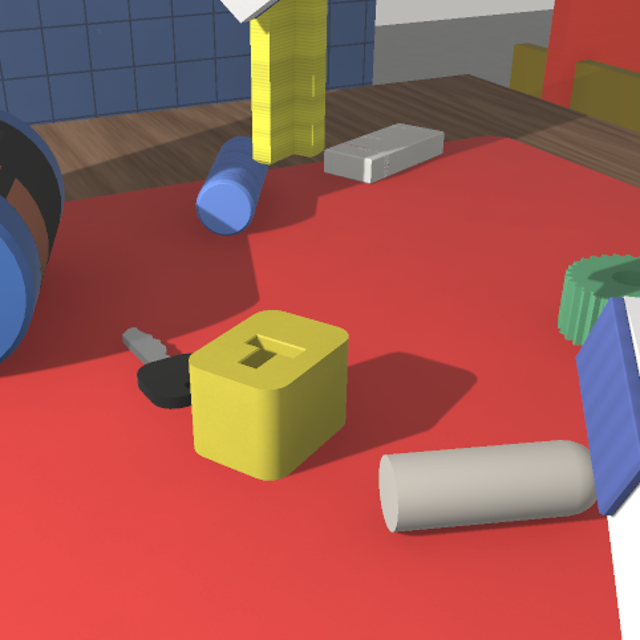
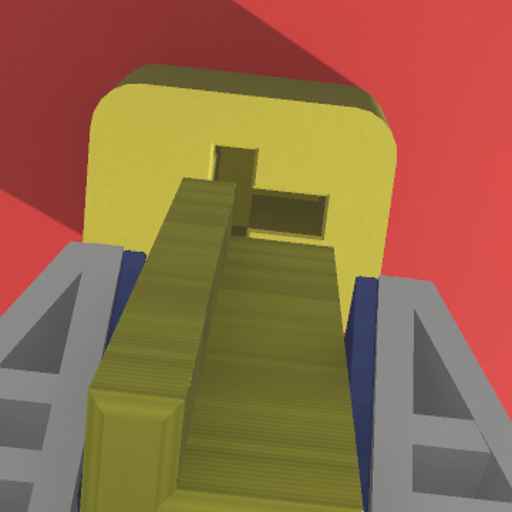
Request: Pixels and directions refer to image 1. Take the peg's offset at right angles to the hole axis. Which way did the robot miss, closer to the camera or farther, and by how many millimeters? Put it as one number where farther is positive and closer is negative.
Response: -2 mm
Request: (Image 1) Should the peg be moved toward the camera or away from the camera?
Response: away from the camera
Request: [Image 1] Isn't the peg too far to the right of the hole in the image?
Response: Yes
